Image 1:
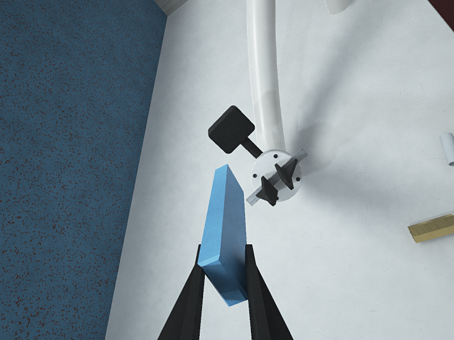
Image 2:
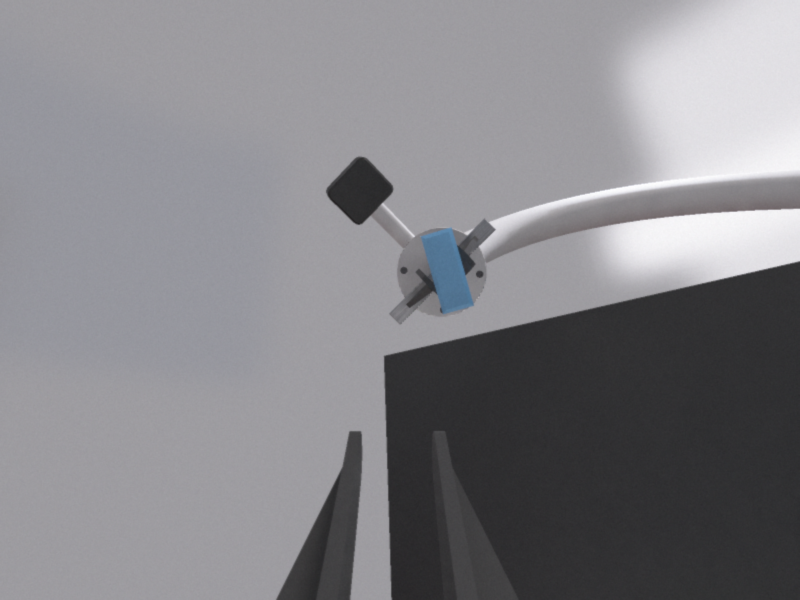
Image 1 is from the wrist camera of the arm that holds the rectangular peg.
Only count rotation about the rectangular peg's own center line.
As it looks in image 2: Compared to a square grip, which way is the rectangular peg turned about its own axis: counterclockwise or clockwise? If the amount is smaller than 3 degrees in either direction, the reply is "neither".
clockwise
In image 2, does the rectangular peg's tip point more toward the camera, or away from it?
toward
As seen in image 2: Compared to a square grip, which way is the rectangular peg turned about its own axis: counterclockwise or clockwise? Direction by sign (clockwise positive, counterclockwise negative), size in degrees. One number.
29
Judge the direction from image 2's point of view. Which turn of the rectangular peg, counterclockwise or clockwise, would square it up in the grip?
counterclockwise
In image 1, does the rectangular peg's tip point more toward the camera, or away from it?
away
